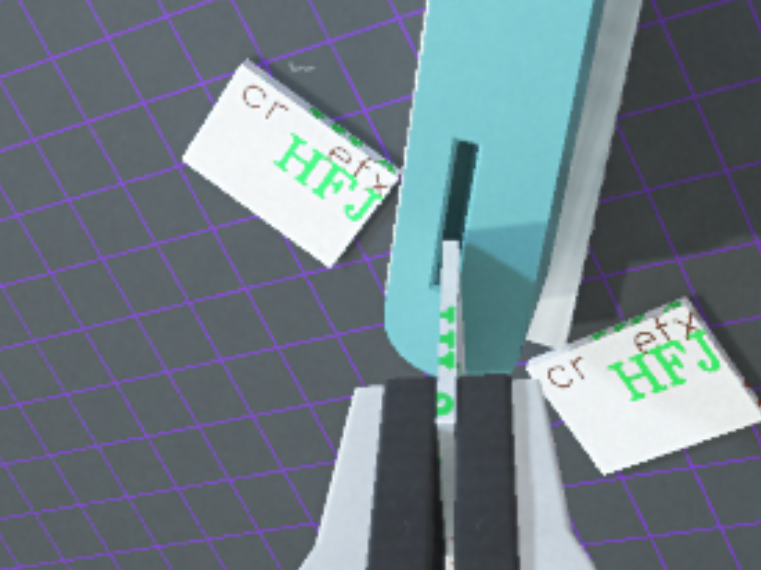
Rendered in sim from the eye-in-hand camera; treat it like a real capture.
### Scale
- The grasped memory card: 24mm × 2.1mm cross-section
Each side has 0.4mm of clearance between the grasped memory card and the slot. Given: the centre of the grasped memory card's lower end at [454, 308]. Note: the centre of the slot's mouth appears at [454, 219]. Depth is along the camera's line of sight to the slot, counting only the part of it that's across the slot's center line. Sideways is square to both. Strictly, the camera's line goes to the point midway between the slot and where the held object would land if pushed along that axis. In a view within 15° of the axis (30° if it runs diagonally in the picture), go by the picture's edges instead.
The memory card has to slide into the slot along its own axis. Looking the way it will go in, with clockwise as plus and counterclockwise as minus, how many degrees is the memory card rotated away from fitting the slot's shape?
-11°
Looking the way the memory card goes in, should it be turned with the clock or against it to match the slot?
With it
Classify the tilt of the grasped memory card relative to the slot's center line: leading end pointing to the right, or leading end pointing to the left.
left
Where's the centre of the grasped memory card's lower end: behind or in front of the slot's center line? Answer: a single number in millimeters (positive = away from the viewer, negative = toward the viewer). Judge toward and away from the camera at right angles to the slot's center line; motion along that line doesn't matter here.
13.5
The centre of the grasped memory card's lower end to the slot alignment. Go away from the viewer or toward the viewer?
toward
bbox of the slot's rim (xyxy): [433, 141, 478, 293]
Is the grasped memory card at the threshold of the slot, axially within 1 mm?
yes
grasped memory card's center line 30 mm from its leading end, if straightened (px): [380, 475]
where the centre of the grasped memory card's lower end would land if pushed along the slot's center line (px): [456, 305]
